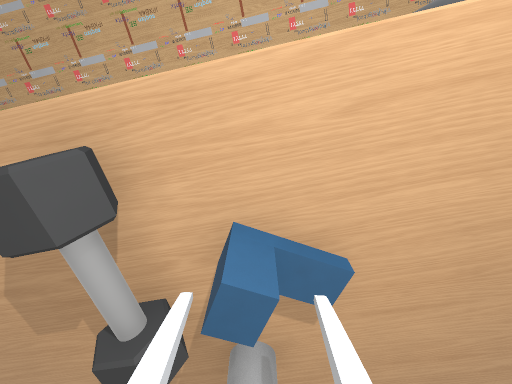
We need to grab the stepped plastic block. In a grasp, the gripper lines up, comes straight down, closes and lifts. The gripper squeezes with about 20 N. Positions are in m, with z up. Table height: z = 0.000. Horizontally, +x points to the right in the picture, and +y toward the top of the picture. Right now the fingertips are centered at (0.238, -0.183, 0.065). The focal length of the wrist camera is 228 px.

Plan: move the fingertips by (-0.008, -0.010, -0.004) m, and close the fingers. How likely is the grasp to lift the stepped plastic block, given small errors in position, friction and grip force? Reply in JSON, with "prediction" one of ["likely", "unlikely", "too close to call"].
{"prediction": "likely"}

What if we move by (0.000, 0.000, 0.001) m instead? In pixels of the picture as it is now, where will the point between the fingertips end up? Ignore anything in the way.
(253, 297)

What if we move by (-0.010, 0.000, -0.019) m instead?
(239, 273)
